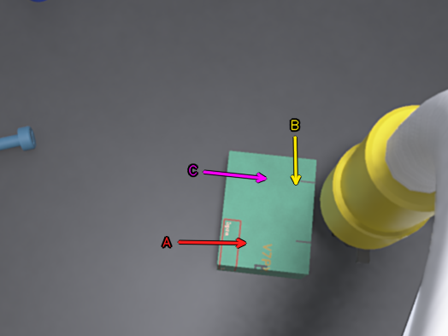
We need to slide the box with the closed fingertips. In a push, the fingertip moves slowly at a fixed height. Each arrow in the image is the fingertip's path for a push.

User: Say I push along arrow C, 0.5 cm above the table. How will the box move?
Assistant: It slides, and turns clockwise by about 30° (seen from above).
